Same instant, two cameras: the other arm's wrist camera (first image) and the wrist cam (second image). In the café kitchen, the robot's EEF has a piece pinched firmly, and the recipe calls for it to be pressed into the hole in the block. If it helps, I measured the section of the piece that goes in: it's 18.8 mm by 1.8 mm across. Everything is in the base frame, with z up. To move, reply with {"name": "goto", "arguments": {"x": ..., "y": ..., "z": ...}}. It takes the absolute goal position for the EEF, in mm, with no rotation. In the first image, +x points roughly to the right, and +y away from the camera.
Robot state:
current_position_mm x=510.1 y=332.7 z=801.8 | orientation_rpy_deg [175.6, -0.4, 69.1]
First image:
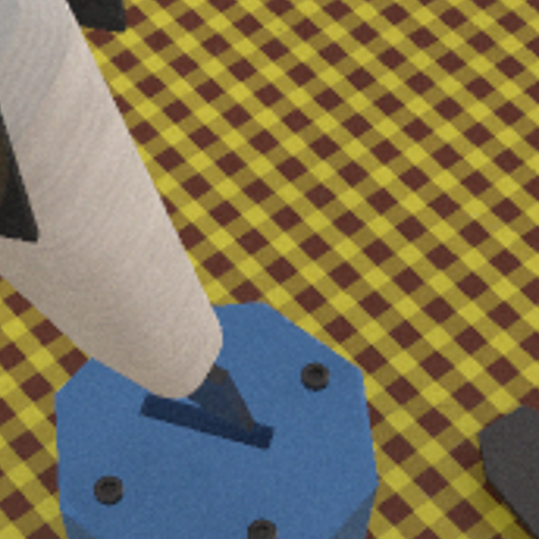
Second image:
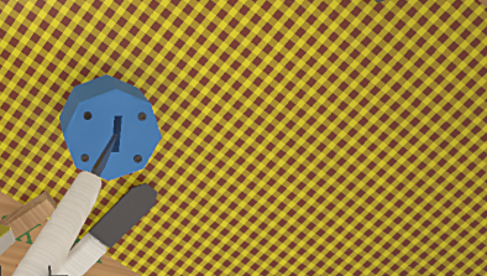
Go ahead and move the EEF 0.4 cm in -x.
{"name": "goto", "arguments": {"x": 506.1, "y": 332.7, "z": 801.8}}
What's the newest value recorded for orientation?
[175.6, -0.4, 69.1]
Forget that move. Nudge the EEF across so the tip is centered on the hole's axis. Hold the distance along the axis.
{"name": "goto", "arguments": {"x": 511.1, "y": 336.7, "z": 801.8}}
